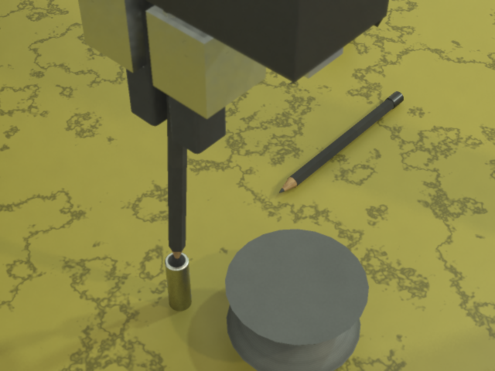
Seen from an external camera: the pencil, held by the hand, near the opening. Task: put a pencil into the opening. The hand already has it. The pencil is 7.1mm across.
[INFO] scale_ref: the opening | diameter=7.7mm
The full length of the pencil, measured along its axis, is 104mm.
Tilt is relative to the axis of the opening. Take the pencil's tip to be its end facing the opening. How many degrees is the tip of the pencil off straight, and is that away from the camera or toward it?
3.0°, away from the camera
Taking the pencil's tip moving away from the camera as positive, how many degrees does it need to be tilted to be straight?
-3.0°
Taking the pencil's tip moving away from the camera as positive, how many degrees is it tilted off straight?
3.0°
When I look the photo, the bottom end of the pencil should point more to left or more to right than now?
right
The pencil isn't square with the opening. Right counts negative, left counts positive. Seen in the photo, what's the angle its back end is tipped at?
-3.0°
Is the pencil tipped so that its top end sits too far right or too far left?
right
